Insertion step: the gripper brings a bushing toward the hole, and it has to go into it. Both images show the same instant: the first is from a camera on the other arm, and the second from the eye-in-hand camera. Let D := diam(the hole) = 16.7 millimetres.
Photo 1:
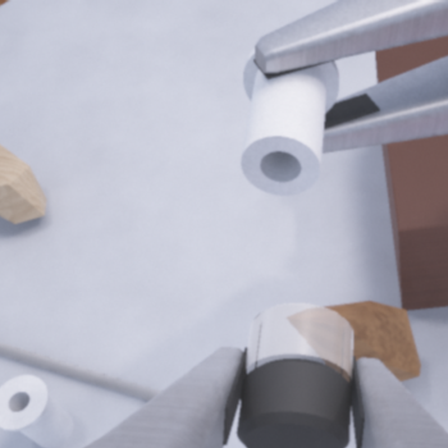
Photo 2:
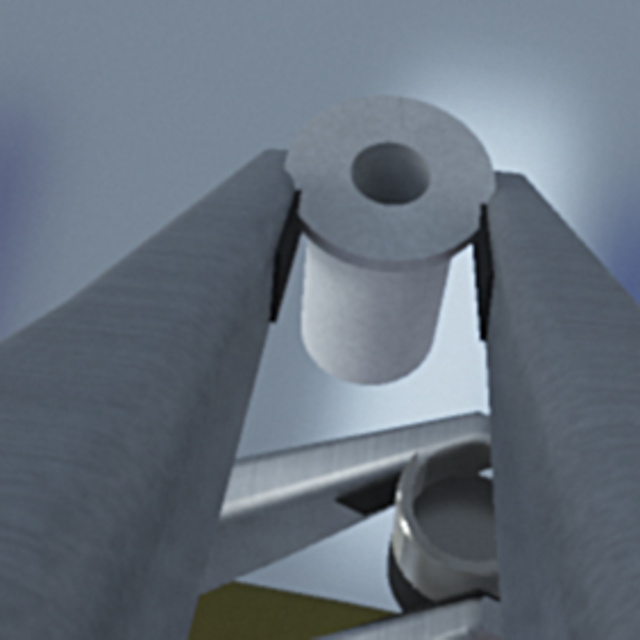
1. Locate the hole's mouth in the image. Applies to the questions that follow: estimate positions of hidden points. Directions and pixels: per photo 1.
(302, 331)

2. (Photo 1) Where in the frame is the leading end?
(280, 167)

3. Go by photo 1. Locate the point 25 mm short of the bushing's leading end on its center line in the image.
(290, 89)

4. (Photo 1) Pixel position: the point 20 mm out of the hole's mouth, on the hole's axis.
(308, 253)

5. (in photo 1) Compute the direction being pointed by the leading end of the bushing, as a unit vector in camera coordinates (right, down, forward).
[-0.04, 0.80, -0.59]

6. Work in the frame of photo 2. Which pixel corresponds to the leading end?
(368, 326)

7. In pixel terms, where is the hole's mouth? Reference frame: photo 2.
(474, 499)

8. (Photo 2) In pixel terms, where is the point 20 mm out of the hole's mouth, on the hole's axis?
(493, 426)

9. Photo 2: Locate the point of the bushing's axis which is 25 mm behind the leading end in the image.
(387, 197)

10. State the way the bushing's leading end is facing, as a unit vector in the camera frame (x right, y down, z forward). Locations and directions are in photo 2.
[-0.12, 0.67, 0.73]

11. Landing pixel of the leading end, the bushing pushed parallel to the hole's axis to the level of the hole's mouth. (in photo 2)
(357, 439)

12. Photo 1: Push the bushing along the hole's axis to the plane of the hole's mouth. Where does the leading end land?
(266, 279)

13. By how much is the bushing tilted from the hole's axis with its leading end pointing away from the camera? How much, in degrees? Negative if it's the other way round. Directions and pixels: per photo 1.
-1

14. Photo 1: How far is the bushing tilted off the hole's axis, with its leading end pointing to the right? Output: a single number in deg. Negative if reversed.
0

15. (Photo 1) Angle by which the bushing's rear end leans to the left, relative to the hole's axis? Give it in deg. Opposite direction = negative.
0

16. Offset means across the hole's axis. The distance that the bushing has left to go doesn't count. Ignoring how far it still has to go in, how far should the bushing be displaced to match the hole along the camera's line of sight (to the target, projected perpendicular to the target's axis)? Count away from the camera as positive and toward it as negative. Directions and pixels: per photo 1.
+15.9 mm

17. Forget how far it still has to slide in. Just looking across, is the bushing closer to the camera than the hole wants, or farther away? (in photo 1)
closer

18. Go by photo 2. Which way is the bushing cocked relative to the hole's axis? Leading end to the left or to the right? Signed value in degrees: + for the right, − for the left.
-1
